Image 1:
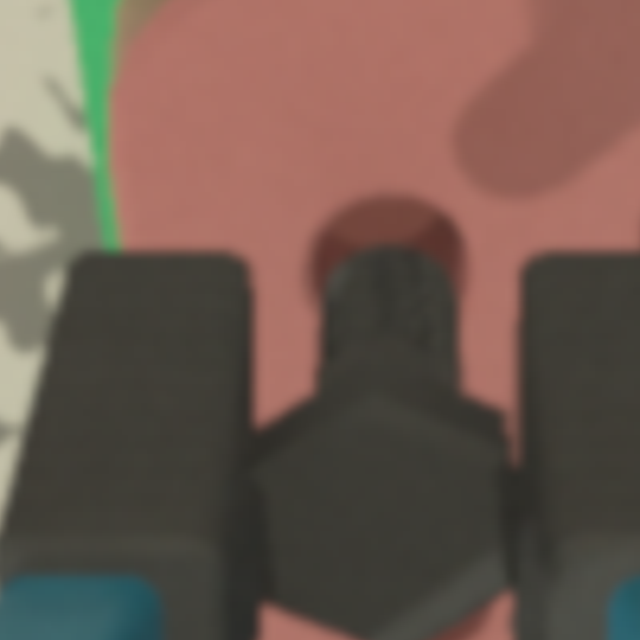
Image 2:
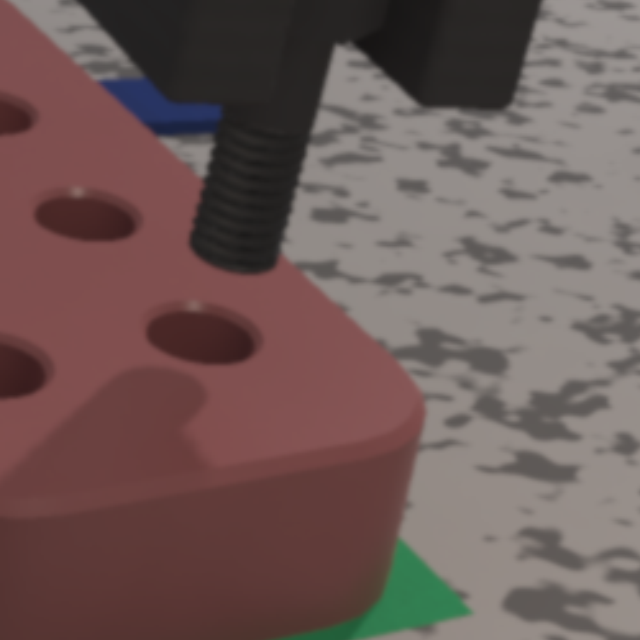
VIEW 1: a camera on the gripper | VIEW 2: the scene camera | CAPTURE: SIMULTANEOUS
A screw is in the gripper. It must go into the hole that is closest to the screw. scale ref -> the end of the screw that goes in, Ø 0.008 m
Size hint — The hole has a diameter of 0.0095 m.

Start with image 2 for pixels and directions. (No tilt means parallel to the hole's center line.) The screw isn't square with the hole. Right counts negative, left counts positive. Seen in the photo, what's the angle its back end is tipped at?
-4°
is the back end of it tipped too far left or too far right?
right
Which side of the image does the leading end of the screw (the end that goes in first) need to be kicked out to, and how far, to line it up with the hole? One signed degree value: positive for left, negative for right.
-4°
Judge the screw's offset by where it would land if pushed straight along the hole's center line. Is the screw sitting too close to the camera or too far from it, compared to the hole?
Too close
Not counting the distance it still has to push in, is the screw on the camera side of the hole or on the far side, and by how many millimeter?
On the camera side, 1.1 mm.
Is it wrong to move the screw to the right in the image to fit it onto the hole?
Yes
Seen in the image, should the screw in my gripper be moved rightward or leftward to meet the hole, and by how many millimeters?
Leftward, 1.5 mm
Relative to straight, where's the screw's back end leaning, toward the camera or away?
It's leaning away from the camera.
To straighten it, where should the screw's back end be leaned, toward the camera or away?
It should be leaned toward the camera.
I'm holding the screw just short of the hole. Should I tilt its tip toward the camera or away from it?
Away from the camera.
